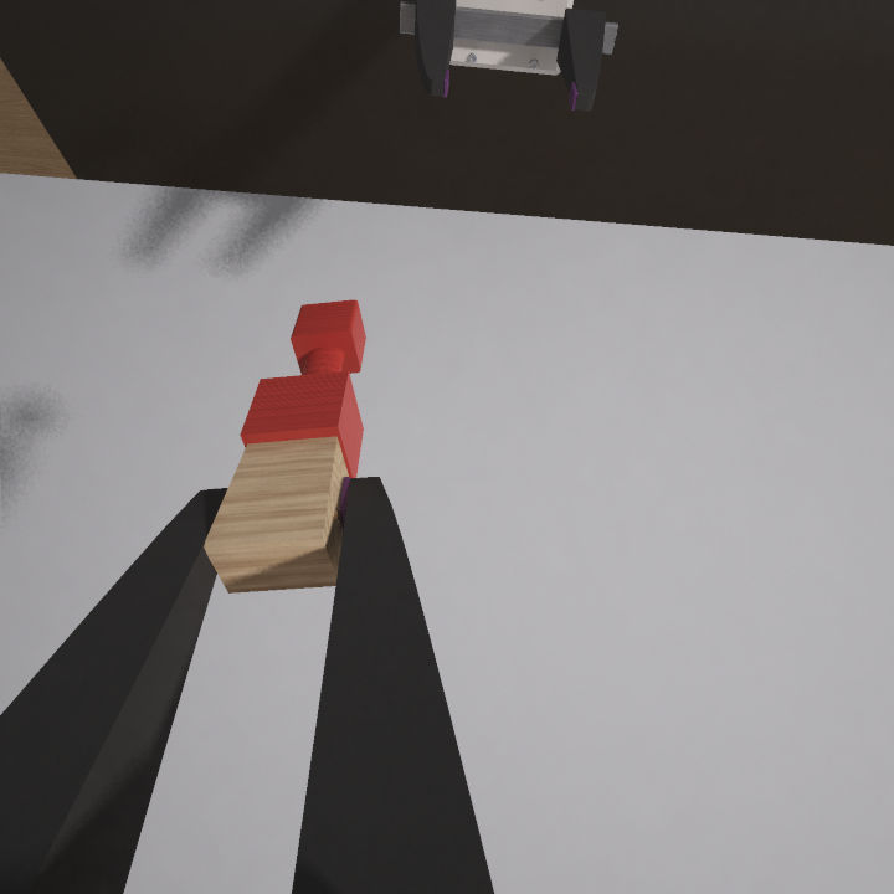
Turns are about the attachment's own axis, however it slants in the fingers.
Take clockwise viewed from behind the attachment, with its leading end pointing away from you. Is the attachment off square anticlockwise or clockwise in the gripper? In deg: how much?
5 degrees anticlockwise

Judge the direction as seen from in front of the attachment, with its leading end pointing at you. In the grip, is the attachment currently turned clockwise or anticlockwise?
Clockwise

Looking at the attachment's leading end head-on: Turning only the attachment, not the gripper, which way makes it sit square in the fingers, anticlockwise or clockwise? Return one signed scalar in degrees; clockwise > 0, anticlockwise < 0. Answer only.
-5
